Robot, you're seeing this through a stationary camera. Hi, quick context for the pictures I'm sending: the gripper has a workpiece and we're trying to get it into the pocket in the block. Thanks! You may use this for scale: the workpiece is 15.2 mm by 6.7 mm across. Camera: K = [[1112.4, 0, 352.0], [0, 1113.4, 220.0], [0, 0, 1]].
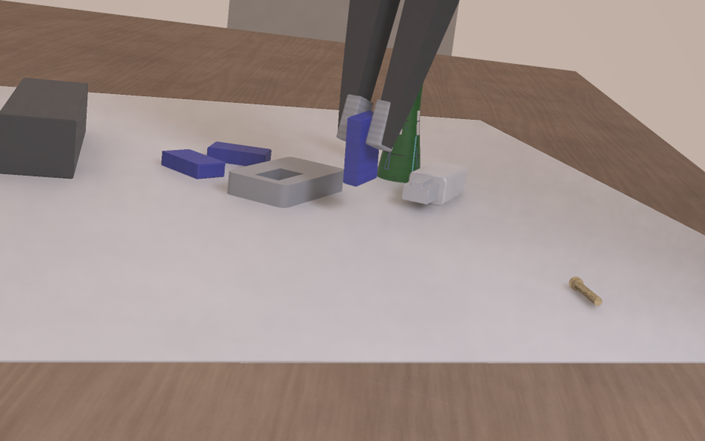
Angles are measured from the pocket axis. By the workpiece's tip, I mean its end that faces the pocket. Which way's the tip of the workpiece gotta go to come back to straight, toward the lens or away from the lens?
Toward
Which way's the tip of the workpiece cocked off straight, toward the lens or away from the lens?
Away
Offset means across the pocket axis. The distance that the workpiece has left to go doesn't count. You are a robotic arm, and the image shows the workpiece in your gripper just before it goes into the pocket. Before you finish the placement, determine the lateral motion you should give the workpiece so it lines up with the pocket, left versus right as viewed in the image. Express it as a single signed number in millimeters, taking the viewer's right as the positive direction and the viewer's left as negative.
-33.6 mm
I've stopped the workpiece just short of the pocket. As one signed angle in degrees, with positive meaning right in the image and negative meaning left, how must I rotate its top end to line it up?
3°
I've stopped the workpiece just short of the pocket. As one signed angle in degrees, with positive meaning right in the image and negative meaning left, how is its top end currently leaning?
-3°
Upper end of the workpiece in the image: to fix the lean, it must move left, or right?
right
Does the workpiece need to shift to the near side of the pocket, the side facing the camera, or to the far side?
far
